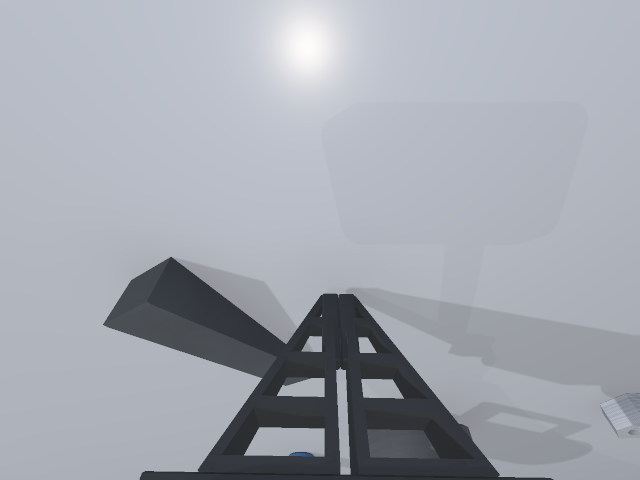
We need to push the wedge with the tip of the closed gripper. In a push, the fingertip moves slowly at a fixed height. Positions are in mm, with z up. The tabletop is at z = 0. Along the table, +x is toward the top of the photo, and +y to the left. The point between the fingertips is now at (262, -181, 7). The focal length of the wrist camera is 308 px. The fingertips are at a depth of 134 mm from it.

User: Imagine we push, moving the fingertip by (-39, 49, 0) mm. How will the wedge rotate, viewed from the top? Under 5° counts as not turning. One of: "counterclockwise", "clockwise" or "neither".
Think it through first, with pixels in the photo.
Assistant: The push goes from (337, 298) to (239, 346).
In the photo, it goes mostly left.
The center of mass is at (217, 332).
The push's line passes below the center of mass.
Pushing left, below the center of mass, turns it clockwise.
Answer: clockwise
